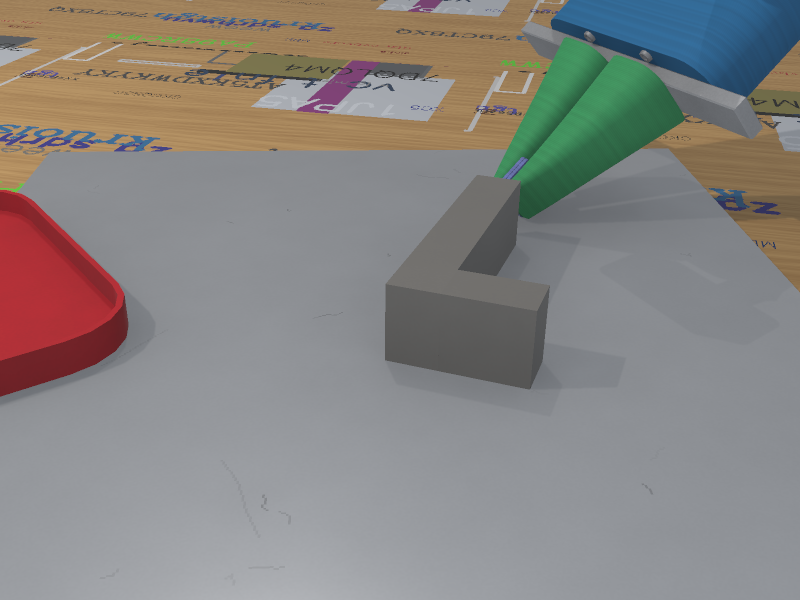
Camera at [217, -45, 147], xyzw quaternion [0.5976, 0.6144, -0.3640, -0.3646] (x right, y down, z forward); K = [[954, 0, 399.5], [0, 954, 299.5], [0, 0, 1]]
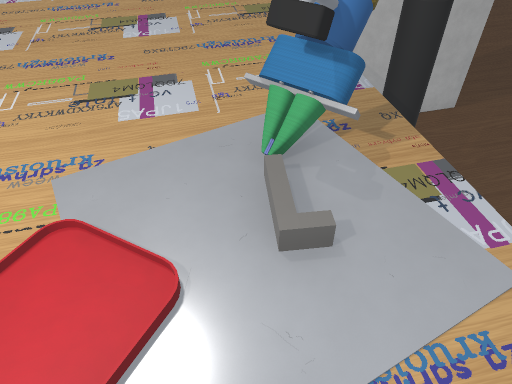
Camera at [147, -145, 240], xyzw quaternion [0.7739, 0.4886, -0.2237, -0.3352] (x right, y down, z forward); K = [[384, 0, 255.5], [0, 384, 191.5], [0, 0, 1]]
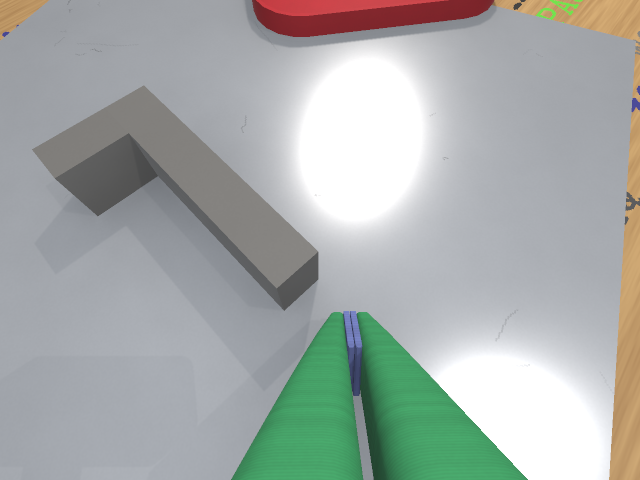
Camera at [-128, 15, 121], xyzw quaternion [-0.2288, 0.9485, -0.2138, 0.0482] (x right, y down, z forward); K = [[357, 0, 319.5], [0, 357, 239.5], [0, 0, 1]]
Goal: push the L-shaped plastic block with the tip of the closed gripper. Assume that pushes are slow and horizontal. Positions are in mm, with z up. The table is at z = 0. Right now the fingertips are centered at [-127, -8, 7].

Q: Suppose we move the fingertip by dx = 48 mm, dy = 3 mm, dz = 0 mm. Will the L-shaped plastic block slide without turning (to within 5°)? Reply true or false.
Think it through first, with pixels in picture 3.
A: The push goes from [348, 334] to [216, 275].
In picture 3, it goes mostly left.
The center of mass is at [185, 186]. Projected to the push's height, it's at [190, 194].
The push's line passes below the center of mass.
Pushing left, below the center of mass, turns it clockwise.
Answer: false
